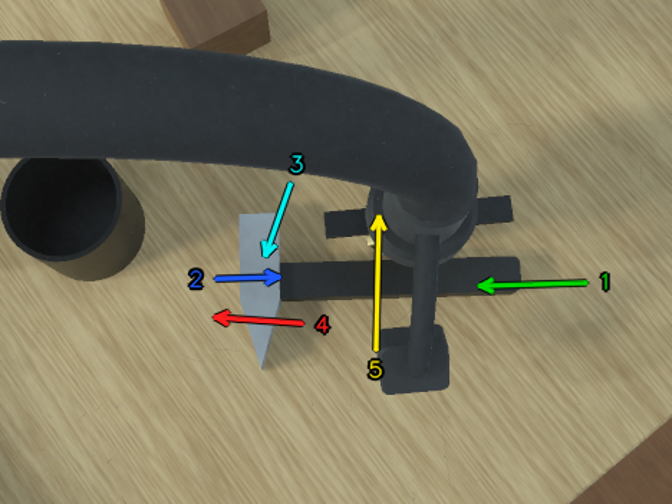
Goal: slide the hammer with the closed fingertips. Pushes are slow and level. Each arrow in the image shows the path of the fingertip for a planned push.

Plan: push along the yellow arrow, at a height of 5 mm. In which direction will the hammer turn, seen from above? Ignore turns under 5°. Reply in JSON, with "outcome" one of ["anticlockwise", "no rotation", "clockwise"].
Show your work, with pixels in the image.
The push goes from (376, 349) to (378, 217).
In the image, it goes mostly up.
The center of mass is at (273, 277).
The push's line passes right of the center of mass.
Pushing up, right of the center of mass, turns it counterclockwise.
Answer: {"outcome": "anticlockwise"}
